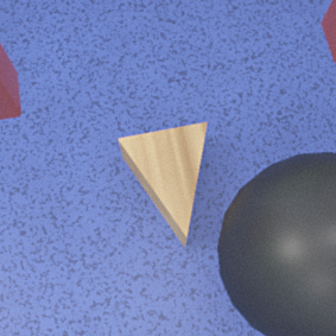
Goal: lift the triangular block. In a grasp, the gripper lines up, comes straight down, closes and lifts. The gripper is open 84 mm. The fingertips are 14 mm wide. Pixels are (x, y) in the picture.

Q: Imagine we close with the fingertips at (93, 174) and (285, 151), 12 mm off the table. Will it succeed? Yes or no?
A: Yes
